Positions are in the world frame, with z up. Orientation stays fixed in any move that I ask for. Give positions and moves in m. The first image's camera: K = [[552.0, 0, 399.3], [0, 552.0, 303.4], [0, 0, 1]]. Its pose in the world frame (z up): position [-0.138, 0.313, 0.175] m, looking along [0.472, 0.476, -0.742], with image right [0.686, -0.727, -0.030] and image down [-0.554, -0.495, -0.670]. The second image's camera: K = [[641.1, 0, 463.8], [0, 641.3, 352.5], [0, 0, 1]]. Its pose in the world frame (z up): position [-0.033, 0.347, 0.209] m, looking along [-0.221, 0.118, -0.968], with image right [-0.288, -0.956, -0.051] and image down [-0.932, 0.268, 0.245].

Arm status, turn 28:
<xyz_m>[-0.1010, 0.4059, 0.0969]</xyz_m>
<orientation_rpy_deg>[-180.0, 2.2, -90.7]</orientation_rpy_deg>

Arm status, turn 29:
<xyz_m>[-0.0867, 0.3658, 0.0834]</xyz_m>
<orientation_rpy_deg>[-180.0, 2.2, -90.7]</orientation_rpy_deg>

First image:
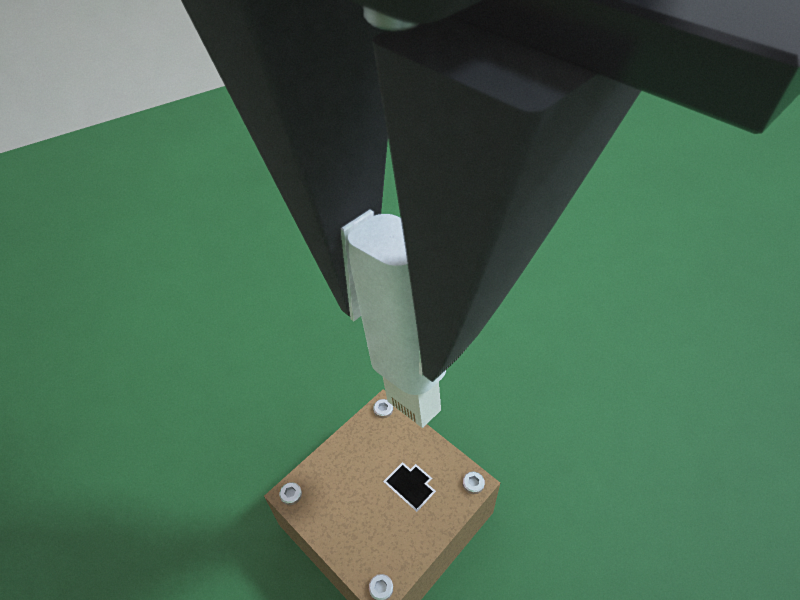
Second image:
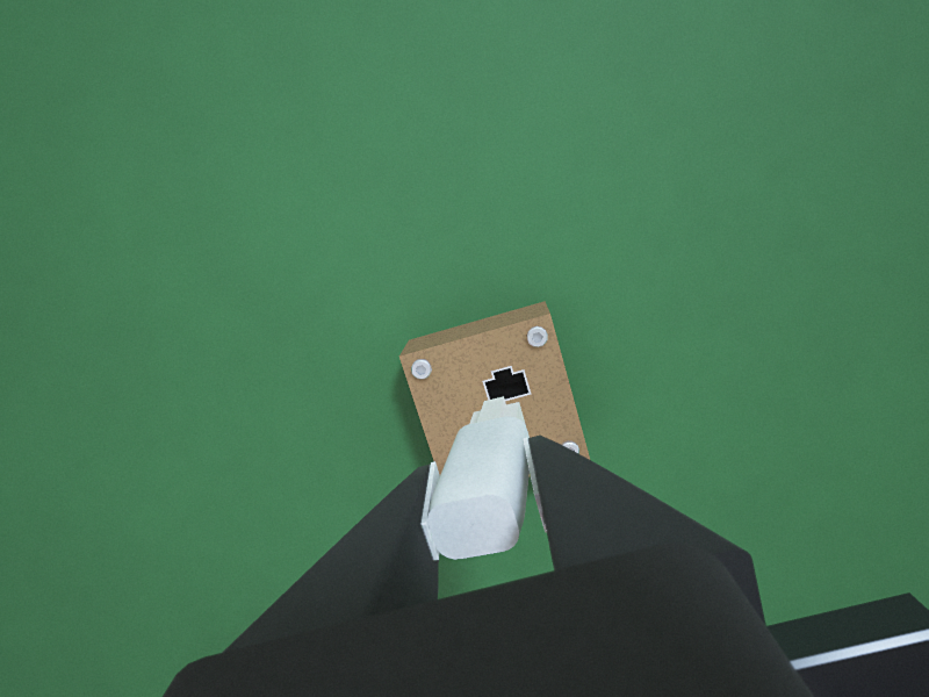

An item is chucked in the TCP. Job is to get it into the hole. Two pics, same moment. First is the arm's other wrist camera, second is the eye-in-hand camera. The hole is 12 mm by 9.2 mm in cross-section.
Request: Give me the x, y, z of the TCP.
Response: [-0.0867, 0.3658, 0.0834]
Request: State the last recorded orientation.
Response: [-180.0, 2.2, -90.7]
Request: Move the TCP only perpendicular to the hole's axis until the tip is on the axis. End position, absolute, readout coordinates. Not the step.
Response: [-0.0906, 0.3646, 0.0834]
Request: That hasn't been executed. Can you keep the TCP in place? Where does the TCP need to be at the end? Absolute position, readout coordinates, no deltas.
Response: [-0.0867, 0.3658, 0.0834]
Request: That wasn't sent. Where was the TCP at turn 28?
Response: [-0.1010, 0.4059, 0.0969]
